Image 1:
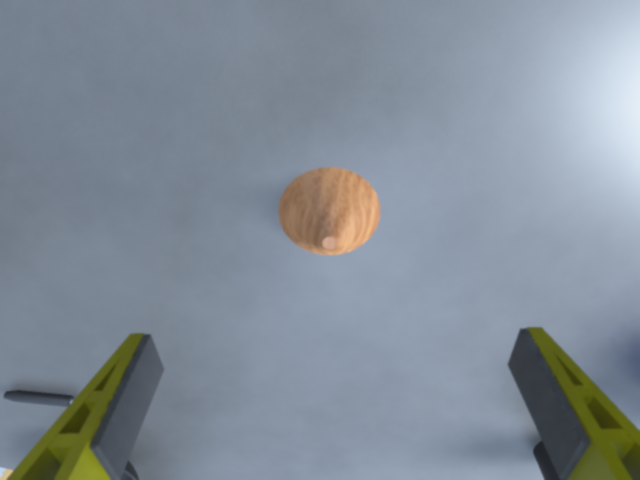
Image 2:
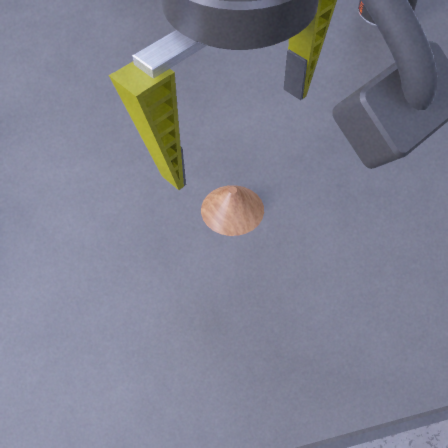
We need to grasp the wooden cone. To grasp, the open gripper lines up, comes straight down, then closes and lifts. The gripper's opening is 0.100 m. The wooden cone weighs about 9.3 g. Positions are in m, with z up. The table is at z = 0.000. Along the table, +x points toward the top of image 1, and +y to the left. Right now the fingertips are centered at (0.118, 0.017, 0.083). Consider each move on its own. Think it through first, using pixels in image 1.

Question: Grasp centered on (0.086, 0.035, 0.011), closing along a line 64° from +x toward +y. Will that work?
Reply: Open fingertips: (190, 235) and (383, 308)
Their height above the table: 0.011 m
Way in: clear.
Between the pads: nothing. They close 0.010 m to the side of it.
Answer: No

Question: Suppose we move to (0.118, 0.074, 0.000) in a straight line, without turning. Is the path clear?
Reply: Path of the gripper's tip: (333, 348) to (205, 202)
Height above the table: 0.083 m to 0.000 m
After 0.079 m, a finger hits the wooden cone at (345, 236).
Answer: No
